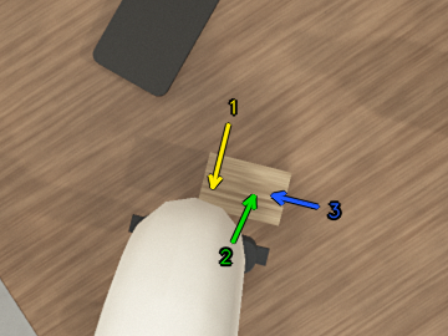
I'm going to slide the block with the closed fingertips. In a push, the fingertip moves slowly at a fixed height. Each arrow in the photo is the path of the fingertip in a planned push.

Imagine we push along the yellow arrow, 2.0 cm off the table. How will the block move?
It slides, and turns counterclockwise by about 35° (seen from above).

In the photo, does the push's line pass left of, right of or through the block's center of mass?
Left of it

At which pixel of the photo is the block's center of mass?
(244, 188)

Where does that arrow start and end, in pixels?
From (228, 124) to (212, 186)
